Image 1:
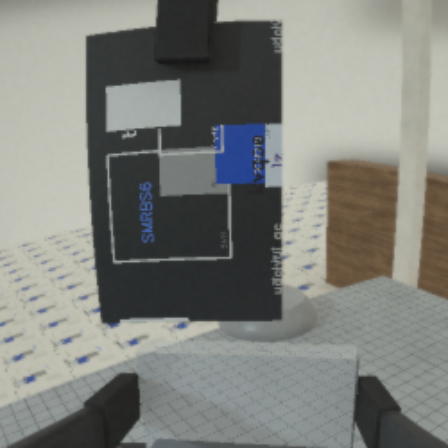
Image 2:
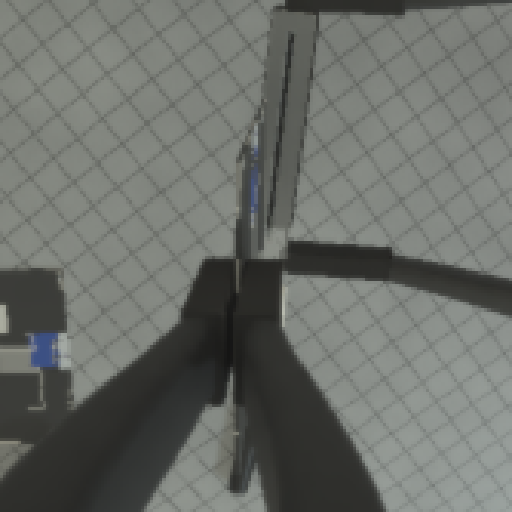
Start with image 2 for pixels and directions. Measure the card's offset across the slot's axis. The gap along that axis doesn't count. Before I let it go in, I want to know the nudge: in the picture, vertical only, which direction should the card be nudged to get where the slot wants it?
Up
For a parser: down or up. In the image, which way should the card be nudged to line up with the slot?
up
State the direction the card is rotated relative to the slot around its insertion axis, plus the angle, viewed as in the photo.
counterclockwise, 6°
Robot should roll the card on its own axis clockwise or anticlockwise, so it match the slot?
clockwise
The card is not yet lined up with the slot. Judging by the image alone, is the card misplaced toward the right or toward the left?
Toward the left
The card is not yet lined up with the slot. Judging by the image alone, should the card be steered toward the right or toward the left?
Toward the right
